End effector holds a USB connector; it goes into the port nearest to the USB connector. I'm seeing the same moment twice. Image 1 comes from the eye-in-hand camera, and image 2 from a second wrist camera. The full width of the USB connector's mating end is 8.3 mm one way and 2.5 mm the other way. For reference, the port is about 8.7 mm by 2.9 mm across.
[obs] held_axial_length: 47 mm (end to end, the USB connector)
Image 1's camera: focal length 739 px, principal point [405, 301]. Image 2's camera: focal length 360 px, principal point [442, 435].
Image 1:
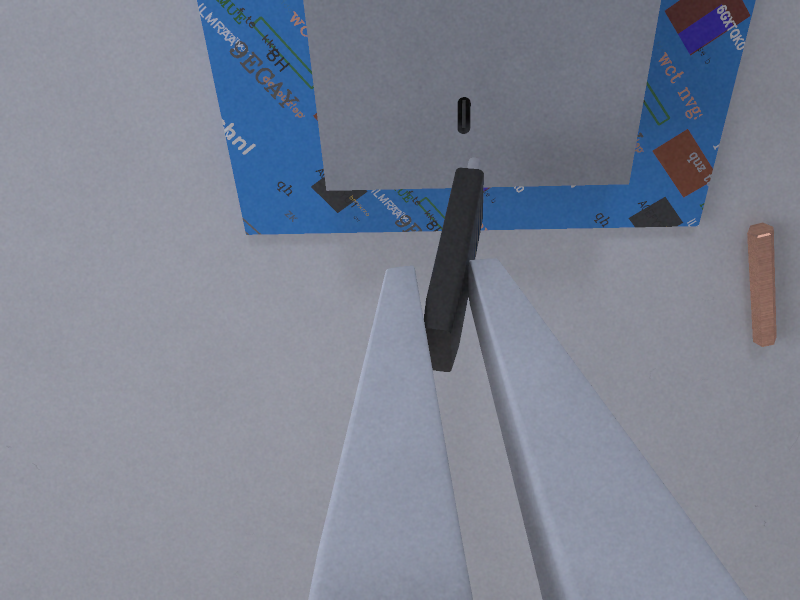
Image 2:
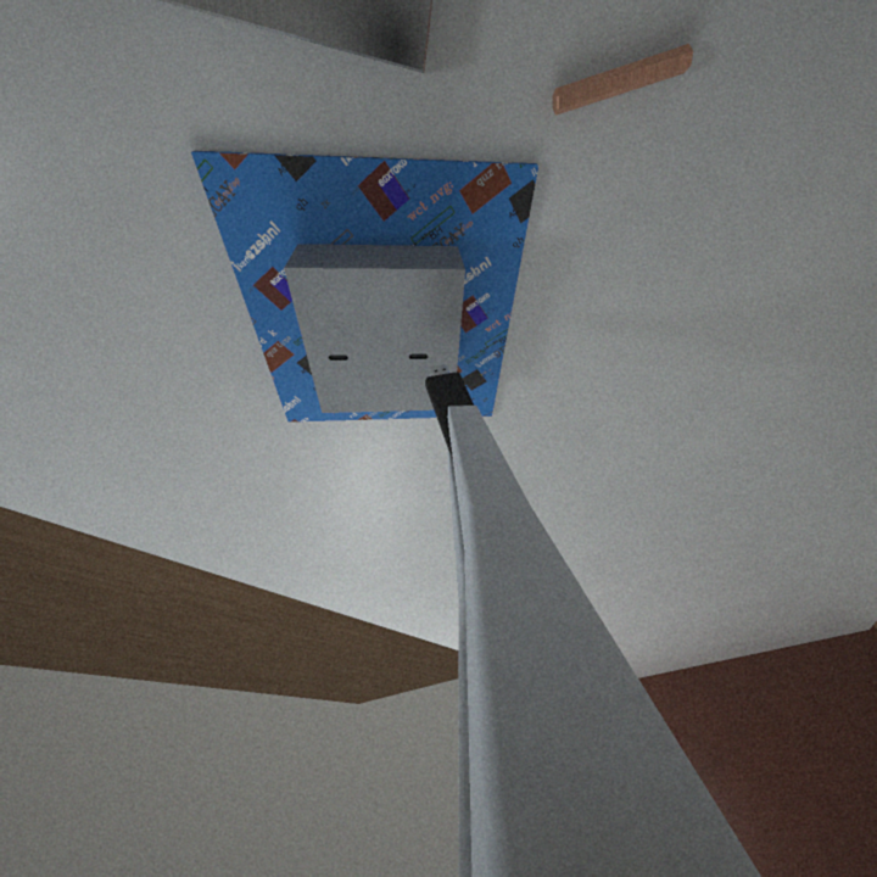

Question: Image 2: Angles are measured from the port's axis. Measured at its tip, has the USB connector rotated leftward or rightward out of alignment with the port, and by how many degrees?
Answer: Leftward, 11°

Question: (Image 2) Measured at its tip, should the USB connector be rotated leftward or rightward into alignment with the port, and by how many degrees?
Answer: Rightward, 11°

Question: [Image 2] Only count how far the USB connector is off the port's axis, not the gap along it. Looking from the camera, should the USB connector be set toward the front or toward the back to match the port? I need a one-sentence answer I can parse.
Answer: It should be set toward the back.

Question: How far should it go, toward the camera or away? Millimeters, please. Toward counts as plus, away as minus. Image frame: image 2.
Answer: -1.1 mm

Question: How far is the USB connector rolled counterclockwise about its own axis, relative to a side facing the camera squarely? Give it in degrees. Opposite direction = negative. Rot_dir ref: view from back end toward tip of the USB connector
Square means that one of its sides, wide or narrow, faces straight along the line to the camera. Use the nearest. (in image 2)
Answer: -19

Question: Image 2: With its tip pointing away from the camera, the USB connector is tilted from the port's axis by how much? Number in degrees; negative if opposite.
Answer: -12

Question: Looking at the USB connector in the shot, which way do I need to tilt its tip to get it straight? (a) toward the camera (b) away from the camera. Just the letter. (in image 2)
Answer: b

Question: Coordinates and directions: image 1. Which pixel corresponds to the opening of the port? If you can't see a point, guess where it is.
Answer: [463, 115]

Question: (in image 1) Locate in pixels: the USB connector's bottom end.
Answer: [474, 171]

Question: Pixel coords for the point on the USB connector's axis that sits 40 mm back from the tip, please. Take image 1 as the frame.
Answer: [443, 319]

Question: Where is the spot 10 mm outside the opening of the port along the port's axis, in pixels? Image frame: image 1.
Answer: [465, 136]

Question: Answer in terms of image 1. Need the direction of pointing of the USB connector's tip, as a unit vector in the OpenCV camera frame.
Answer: [0.19, -0.77, 0.60]

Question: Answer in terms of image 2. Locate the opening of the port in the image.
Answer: [418, 356]

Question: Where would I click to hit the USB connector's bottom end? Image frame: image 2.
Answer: [437, 366]

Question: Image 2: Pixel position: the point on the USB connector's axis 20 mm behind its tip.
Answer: [451, 402]

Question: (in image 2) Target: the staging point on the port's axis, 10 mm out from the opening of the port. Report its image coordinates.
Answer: [419, 369]

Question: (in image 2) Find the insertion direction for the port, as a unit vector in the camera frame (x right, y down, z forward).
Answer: [-0.09, -0.71, 0.70]

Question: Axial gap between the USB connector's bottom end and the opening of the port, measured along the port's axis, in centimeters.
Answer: 1.09 cm

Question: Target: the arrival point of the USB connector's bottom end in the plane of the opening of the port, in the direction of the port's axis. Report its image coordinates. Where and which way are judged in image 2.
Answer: [435, 352]

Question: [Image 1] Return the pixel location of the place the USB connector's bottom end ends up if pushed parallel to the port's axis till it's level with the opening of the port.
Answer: [472, 147]

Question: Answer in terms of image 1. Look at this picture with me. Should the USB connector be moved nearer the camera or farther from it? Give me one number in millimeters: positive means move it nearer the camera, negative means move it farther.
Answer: +7.9 mm

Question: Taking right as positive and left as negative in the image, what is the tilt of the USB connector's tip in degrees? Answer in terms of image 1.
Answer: 12°

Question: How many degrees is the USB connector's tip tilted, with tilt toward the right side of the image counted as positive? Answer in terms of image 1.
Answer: 12°
